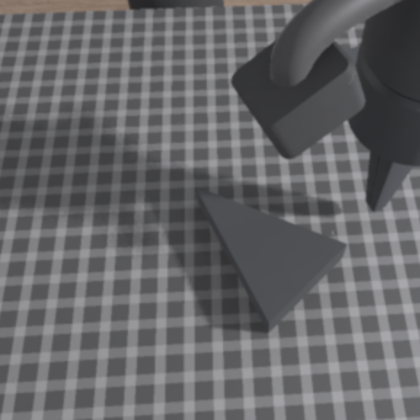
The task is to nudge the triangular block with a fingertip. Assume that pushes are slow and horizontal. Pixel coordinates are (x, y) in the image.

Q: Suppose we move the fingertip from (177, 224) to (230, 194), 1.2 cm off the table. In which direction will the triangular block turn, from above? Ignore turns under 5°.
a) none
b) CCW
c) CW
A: c
